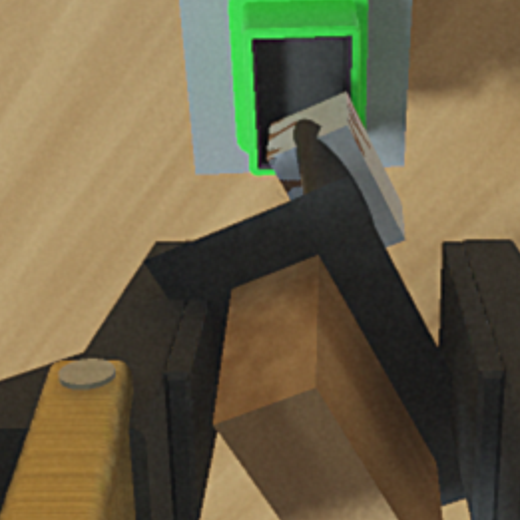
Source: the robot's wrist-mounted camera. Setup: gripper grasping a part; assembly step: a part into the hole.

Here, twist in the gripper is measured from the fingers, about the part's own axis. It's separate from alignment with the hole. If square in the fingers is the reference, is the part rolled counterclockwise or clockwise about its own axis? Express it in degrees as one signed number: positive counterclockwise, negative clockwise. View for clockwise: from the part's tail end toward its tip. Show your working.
Across its tip, its midline runs from (303, 175) to (372, 146)
Square in the fingers, that would run from (299, 161) to (376, 161)
So it's rolled about 25° counterclockwise
So: 25
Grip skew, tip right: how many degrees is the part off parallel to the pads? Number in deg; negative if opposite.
0
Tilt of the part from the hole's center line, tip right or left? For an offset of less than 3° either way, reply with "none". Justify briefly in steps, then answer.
Tip at (337, 161)
50 mm back along its center line: (339, 374)
If it were straight, that would be at (372, 403)
The difference has a component of 28.9 px left
At about 9.06 px/mm, that's 28.9 / 9.06 = 3.2 mm
Its tail end leans asin(3.2 / 50) = 4° that way, so its tip points right
So: Right
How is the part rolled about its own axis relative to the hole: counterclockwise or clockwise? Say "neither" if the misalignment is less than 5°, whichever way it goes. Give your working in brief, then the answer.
Across its tip, its midline runs from (303, 175) to (372, 146)
Matched to the hole, that would run from (299, 161) to (376, 161)
So it's rolled about 25° counterclockwise
So: Counterclockwise
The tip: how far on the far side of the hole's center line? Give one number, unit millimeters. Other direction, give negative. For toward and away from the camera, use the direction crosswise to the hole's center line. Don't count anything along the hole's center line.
5.4
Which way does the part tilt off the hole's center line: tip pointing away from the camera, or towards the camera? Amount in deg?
5° away
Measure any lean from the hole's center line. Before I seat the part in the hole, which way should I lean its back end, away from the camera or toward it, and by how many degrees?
Away from the camera, by 5 degrees.
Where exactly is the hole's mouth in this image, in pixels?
(303, 105)
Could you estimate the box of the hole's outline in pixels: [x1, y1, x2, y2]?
[255, 39, 348, 166]
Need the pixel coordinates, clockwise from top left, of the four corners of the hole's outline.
(255, 42), (348, 39), (347, 163), (261, 166)
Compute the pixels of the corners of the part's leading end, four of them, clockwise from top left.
(274, 123), (345, 92), (398, 197), (330, 224)
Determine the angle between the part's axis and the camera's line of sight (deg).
28
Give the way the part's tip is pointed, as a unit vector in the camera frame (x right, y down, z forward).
[-0.01, -0.53, 0.85]
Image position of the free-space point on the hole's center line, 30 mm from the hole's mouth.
(315, 220)
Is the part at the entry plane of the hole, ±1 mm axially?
No
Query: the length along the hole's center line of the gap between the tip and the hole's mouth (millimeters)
8.2
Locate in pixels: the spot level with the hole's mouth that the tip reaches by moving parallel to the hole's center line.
(333, 132)
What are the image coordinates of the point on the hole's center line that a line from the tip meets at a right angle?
(306, 133)
